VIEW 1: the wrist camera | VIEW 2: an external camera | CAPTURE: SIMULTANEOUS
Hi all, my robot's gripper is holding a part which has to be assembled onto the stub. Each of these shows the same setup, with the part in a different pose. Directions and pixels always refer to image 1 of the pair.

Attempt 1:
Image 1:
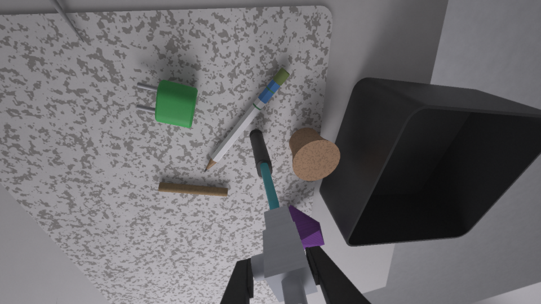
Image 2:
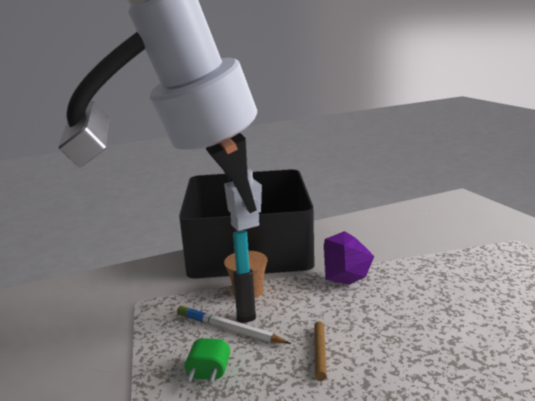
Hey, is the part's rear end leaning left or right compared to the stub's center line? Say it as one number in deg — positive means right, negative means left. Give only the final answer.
-3
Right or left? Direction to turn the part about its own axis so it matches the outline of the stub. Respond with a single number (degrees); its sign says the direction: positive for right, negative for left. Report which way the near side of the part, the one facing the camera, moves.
+9
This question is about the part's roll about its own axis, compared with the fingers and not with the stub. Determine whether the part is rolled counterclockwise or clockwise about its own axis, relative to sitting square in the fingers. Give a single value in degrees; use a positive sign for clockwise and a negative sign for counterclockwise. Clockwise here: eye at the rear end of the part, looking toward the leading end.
-9
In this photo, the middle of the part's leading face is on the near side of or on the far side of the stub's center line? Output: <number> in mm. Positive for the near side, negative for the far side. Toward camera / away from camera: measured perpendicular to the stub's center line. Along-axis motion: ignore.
-6.3
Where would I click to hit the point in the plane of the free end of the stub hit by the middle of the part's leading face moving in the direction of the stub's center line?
(277, 212)

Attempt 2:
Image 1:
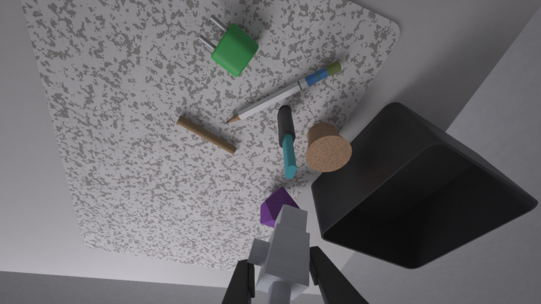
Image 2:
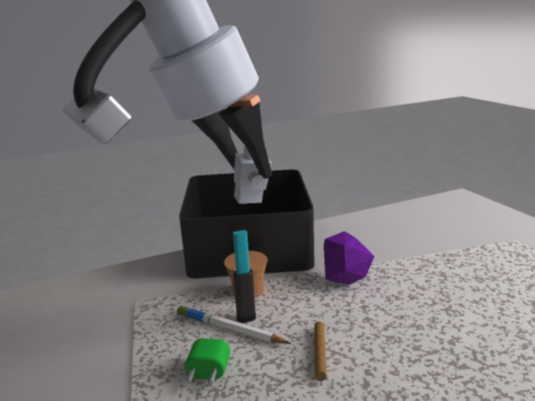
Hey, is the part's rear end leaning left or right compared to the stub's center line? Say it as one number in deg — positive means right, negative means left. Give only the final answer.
-12
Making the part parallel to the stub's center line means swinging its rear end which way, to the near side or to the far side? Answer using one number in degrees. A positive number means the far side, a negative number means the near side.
-4
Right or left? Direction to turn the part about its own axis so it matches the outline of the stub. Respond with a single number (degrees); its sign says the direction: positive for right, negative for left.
+2
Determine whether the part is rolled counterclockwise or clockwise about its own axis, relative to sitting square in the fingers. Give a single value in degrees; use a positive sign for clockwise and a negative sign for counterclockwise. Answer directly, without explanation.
+18
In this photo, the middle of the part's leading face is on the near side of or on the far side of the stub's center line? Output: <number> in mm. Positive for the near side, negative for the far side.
-9.7
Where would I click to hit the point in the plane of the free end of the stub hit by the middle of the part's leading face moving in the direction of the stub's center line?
(287, 181)

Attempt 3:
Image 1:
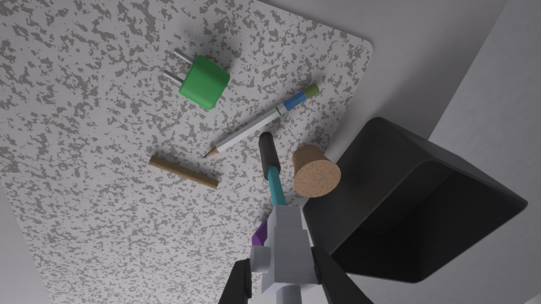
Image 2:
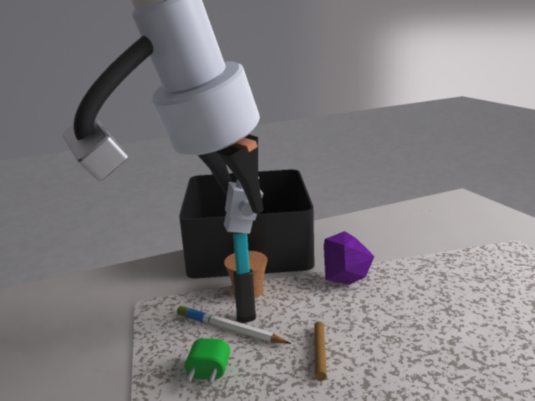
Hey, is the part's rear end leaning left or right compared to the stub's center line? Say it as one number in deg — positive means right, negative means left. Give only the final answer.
-8
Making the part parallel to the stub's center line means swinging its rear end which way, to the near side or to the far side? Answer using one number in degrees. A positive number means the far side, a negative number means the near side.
-13
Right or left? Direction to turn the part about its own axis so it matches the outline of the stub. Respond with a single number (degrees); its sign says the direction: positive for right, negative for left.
-2
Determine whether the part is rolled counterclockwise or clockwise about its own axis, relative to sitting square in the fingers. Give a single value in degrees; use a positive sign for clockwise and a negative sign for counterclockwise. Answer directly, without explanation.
+19
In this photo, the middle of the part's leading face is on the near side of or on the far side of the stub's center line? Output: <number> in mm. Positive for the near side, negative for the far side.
+2.8
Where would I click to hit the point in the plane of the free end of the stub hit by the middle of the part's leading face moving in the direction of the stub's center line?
(281, 209)

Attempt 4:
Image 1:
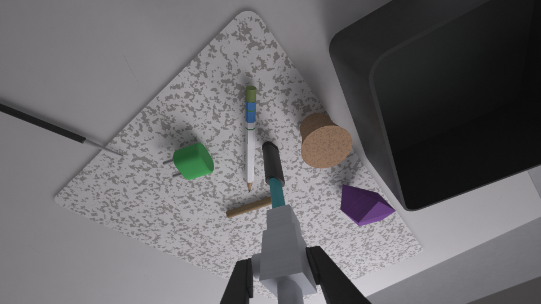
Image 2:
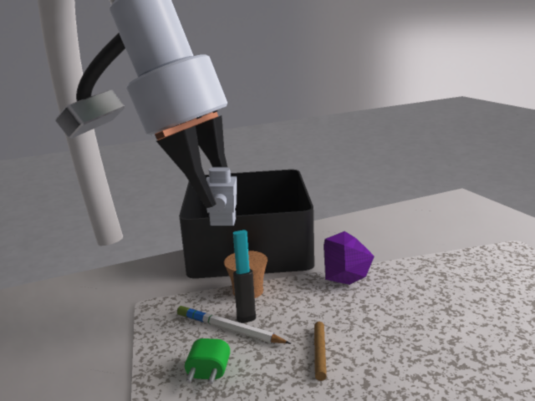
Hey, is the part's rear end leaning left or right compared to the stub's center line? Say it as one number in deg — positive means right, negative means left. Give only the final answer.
-4
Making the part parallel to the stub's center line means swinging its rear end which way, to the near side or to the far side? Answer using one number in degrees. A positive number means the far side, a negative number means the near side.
-3
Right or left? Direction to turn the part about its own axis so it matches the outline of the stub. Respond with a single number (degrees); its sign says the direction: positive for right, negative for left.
-22
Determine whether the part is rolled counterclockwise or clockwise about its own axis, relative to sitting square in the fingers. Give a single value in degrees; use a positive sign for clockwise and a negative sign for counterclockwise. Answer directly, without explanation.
-16
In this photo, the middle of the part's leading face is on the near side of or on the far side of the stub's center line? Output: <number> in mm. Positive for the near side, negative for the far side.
+17.9
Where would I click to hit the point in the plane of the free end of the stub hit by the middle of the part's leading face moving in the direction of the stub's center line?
(281, 206)

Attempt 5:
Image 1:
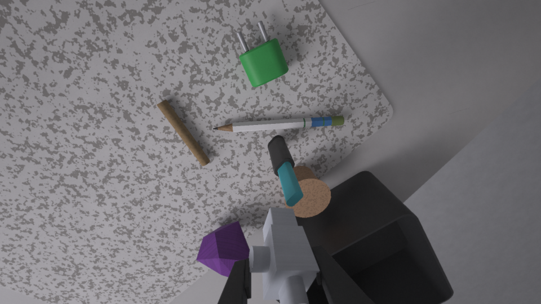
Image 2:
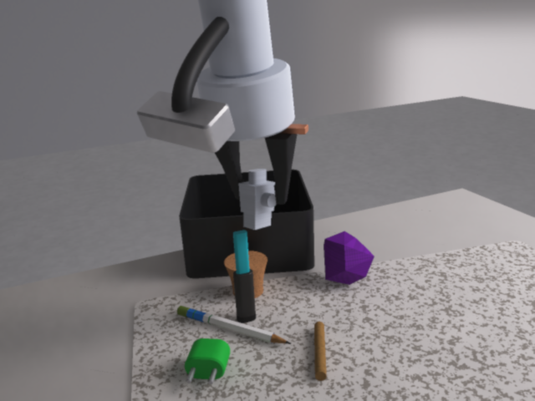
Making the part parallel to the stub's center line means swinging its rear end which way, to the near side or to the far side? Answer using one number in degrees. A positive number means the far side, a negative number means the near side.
-8
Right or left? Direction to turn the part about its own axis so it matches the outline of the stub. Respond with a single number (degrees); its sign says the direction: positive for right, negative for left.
+28
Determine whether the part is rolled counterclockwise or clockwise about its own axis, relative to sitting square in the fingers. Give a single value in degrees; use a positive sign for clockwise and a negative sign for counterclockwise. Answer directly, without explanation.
+20
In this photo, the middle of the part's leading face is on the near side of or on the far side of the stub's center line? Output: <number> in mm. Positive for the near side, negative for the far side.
-10.2
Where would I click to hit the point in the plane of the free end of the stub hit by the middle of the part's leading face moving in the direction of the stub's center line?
(276, 216)

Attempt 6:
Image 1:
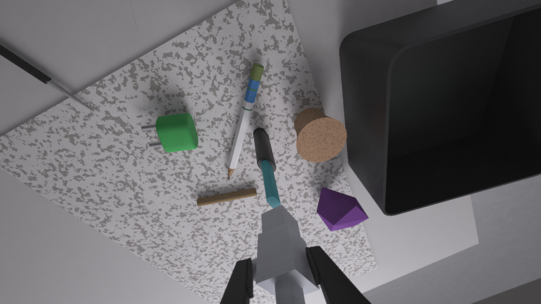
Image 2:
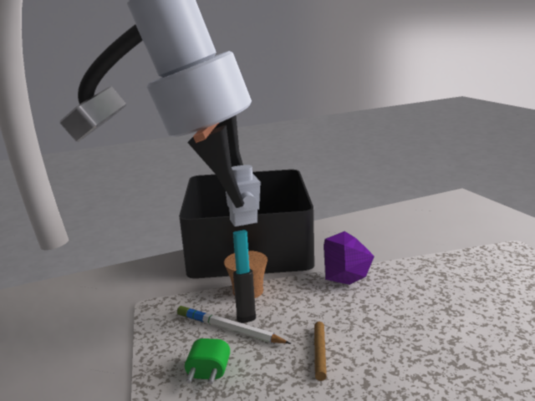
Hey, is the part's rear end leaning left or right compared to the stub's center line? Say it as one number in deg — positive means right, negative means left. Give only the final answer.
-3
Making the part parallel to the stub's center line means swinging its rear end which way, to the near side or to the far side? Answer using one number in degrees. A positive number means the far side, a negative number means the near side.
-2
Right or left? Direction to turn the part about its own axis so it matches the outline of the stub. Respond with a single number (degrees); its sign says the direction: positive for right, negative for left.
+2
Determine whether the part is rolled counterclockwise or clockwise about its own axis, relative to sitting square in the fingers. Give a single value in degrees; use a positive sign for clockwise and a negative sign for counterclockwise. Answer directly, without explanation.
-25
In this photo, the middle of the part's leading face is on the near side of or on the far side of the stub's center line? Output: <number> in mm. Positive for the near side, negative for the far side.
-4.1
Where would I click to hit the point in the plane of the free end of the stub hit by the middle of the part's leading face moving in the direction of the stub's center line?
(277, 206)
